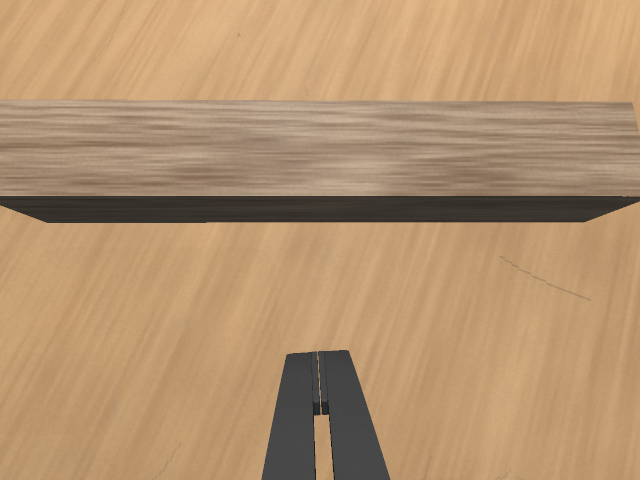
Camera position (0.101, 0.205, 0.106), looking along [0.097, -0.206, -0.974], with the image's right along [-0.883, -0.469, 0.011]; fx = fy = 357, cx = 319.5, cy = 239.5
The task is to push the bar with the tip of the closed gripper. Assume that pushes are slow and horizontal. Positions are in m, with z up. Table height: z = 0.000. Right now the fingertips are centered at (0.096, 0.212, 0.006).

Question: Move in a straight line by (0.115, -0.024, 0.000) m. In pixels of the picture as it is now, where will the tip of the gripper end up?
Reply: (27, 105)

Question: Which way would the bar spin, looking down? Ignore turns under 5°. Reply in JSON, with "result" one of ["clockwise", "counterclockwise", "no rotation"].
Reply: {"result": "clockwise"}

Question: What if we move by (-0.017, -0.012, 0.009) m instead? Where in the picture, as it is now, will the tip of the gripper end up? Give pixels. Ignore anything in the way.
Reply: (400, 350)
